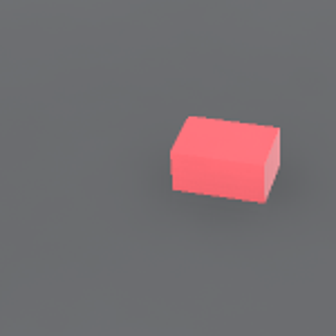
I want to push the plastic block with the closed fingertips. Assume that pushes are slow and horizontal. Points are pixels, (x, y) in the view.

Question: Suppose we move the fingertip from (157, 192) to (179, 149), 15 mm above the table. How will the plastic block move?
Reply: It slides, and turns clockwise by about 30° (seen from above).
